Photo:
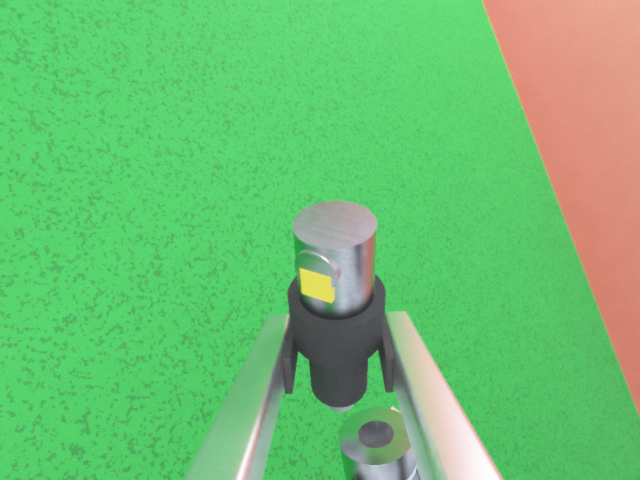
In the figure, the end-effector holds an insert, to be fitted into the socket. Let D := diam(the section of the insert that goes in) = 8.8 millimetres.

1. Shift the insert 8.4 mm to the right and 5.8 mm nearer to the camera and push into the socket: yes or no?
No. Tilt the insert's back end 5° to the left and 17° further from the camera, pivoting on its tip. Then make that move, and guide it straight in.
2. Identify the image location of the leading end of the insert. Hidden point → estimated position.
[339, 398]
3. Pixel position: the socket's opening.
[375, 433]
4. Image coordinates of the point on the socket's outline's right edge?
[393, 431]
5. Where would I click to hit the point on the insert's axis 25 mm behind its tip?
[337, 339]
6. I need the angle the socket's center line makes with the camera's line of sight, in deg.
46°
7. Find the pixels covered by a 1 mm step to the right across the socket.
3.6
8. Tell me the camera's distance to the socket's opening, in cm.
13.7 cm
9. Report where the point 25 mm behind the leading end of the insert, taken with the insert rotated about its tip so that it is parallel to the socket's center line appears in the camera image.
[326, 322]
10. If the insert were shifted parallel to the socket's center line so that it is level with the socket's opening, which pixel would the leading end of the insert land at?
[343, 423]
